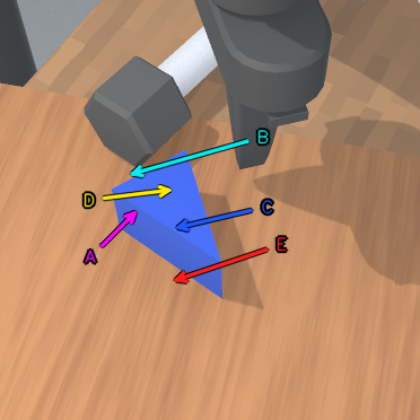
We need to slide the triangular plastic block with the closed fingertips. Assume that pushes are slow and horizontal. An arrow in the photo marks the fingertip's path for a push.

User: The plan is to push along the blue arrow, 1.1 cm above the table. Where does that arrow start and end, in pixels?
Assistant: From (251, 210) to (178, 227)

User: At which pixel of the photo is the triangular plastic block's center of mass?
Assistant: (174, 219)

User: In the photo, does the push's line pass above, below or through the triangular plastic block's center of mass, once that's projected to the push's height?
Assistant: Through it

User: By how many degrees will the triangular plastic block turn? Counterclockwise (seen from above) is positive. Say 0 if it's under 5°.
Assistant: 0
